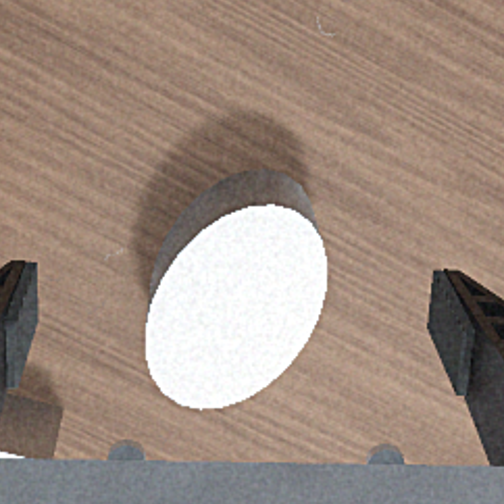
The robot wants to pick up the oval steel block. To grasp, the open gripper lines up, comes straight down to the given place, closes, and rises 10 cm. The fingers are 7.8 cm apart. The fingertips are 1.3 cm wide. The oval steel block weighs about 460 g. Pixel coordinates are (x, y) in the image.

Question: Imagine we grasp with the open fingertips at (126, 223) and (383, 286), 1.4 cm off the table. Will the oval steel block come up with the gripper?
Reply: Yes
